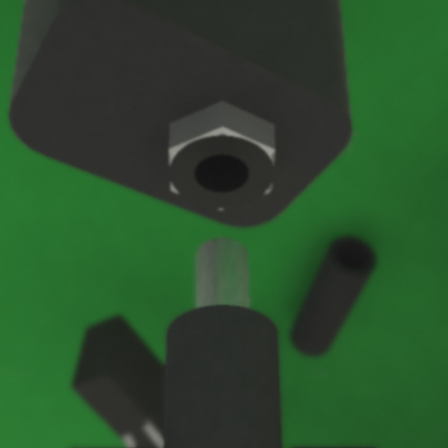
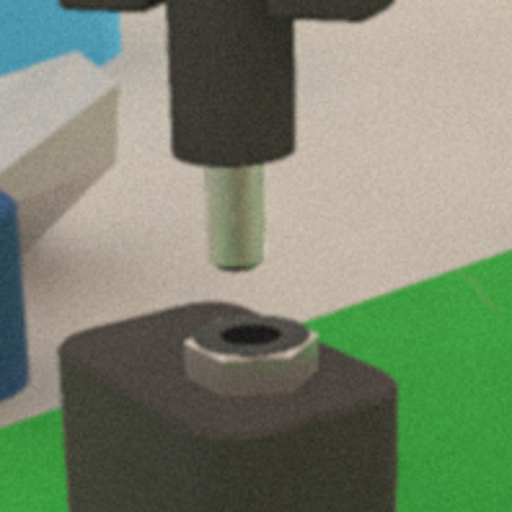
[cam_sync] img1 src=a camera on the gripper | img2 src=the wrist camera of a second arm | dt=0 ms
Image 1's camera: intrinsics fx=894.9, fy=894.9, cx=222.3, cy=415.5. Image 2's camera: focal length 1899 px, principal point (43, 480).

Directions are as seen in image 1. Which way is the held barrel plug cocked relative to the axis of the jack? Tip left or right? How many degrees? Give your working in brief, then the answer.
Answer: Tip at (221, 248)
20 mm back along its center line: (222, 415)
If it were straight, that would be at (222, 415)
The difference has a component of 0.0 px left
At about 10.32 px/mm, that's 0.0 / 10.32 = 0.0 mm
Its back end leans asin(0.0 / 20) = 0° that way
So: 0 degrees
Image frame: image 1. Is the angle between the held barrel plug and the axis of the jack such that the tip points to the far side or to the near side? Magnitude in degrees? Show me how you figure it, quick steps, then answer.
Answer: If it were straight, the held barrel plug would be seen about 53° from end-on
It's seen about 53° from end-on
Its back end leans 53 - 53 = 0°
So: 0 degrees
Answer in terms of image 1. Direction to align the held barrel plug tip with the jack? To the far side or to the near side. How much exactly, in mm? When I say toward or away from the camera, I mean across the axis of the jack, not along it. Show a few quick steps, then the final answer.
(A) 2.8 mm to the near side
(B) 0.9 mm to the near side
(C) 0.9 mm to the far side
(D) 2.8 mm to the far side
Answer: Image 1: tip at (221, 248), jack at (221, 173)
Image 2: tip at (236, 265), jack at (251, 335)
Let g be the gap along the axis, d the offset away from image 1's camera, and s the offset to the right in image 1
s ≈ 0.0 mm
In image 1 it looks 7.7 mm out along the axis: 0.74 g + 0.67 d = 7.7
In image 2 it looks 6.5 mm out along the axis: 0.94 g - 0.32 d - 0.15 s = 6.5
Solving: g = 7.9 mm, d = 2.8 mm
So: A
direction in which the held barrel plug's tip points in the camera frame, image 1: [0.00, -0.89, 0.45]
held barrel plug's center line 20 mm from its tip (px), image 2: (231, 52)
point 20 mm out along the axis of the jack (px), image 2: (246, 131)
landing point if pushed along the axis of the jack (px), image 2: (238, 344)
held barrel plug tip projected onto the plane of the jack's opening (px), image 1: (221, 191)
